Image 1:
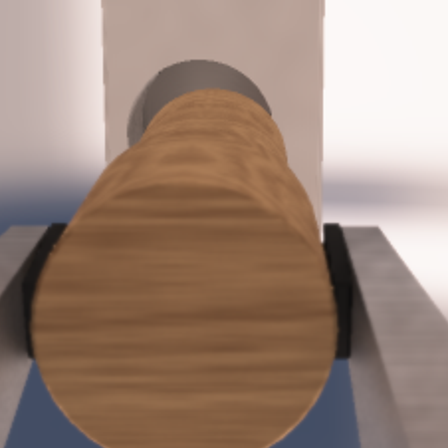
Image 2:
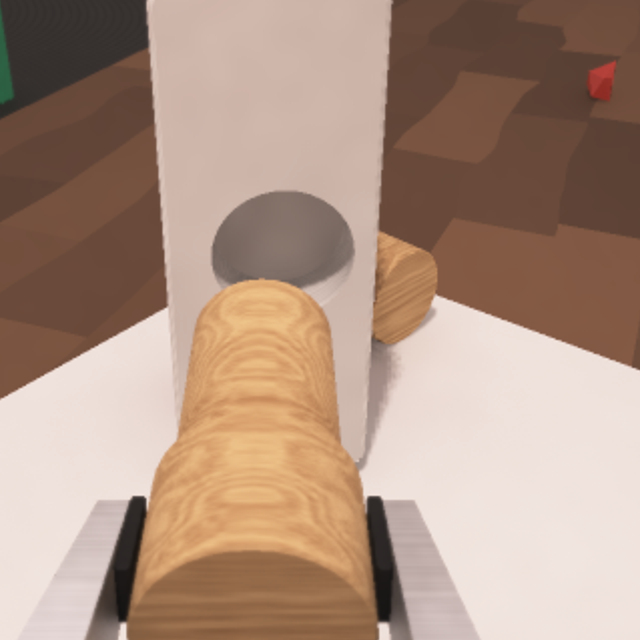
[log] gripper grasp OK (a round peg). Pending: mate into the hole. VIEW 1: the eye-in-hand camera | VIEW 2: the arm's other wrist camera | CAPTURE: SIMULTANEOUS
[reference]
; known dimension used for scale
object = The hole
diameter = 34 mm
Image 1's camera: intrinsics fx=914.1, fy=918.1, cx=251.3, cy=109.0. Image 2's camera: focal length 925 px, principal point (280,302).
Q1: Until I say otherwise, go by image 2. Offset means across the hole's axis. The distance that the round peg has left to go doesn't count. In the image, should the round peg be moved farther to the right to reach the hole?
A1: Yes
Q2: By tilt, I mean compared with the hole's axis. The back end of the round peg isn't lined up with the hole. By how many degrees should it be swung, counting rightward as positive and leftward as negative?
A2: +4°
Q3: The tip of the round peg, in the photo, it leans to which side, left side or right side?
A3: right
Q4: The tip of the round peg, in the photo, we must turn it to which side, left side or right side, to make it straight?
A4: left
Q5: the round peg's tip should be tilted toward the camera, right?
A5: yes
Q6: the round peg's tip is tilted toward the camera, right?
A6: no
